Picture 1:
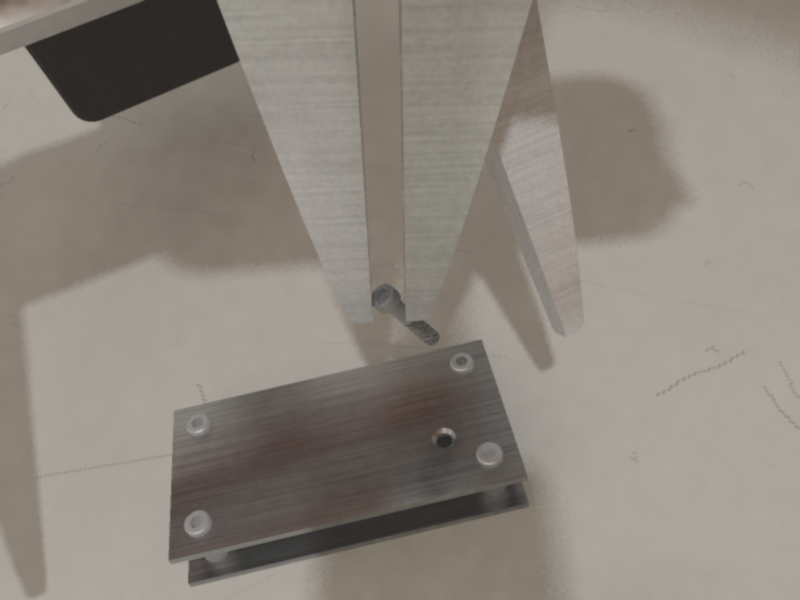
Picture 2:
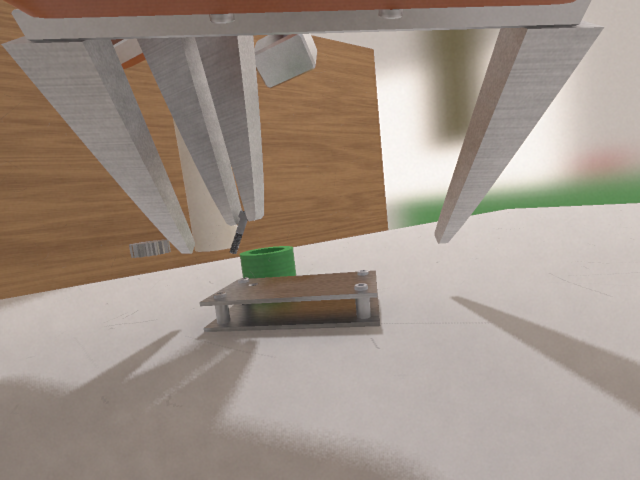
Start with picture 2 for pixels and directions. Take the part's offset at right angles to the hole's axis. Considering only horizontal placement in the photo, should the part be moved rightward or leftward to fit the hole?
It should be moved rightward.
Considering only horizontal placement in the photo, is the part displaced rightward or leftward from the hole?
It's displaced leftward.
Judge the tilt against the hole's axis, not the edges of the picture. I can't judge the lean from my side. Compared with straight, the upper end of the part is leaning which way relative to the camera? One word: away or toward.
toward
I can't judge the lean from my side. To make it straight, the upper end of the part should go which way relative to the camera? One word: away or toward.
away
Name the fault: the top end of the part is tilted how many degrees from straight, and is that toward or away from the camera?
9.2 degrees toward the camera
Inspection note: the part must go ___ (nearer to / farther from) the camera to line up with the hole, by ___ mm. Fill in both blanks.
Farther from, 8.9 mm
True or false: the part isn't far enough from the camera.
True
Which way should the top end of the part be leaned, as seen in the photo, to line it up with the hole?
Left
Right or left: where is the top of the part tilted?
right
